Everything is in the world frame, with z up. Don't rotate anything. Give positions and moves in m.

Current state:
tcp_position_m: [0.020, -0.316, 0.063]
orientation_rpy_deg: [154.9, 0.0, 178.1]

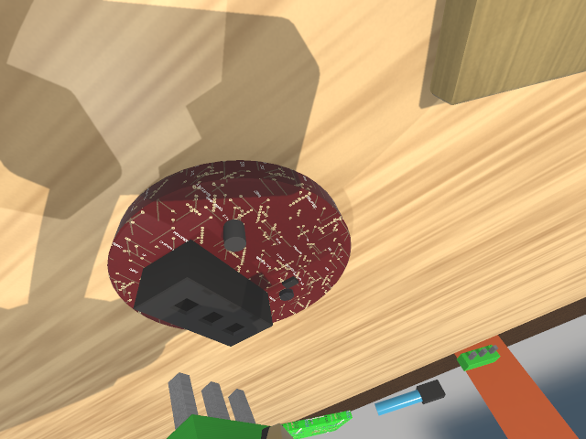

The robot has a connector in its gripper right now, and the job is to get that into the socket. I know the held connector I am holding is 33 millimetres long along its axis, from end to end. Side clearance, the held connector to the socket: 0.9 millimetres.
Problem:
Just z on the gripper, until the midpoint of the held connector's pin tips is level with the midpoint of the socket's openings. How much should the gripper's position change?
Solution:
[0.000, 0.000, -0.021]

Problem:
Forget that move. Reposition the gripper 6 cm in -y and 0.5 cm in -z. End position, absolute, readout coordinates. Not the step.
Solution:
[0.020, -0.376, 0.058]
